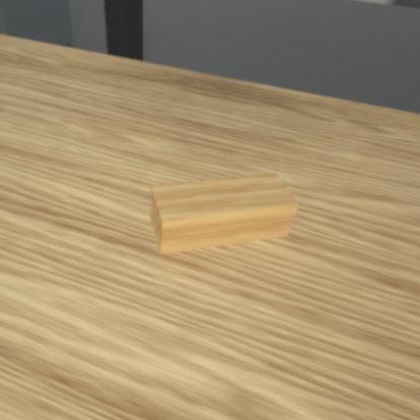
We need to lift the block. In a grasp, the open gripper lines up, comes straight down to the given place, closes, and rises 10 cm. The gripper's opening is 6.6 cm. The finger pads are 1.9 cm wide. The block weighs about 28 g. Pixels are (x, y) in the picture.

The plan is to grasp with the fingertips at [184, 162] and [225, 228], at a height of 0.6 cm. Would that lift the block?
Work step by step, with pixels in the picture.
Way in: a finger hits the block at [247, 202].
Answer: No.
